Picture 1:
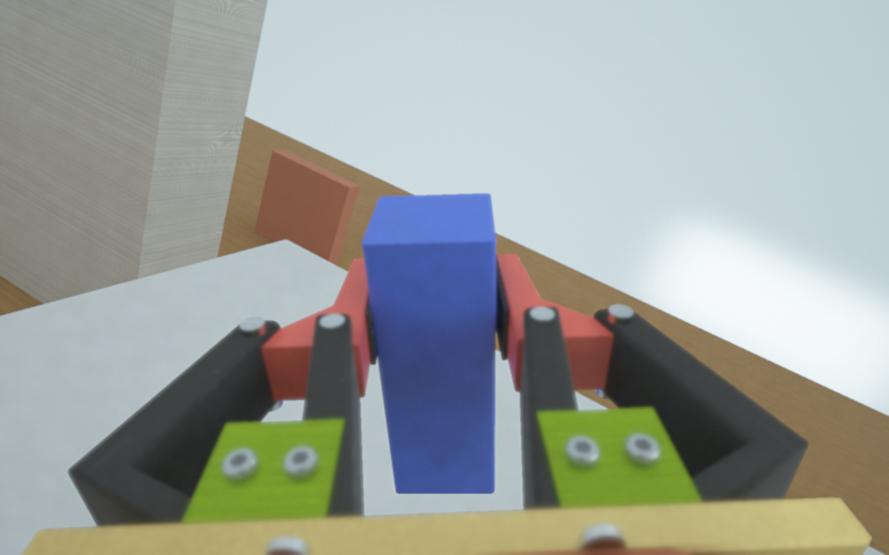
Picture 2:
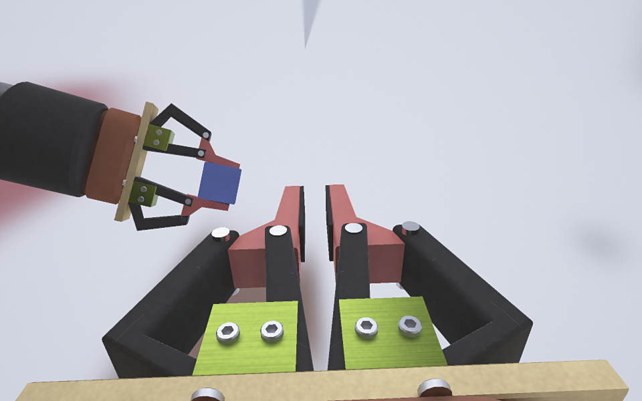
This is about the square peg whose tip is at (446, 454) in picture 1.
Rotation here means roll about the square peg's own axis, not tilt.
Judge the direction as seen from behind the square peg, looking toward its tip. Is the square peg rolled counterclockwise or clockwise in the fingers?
clockwise

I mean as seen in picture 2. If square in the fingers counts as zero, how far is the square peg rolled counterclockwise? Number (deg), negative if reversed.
4

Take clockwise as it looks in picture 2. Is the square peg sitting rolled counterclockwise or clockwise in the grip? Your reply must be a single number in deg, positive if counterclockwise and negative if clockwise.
4
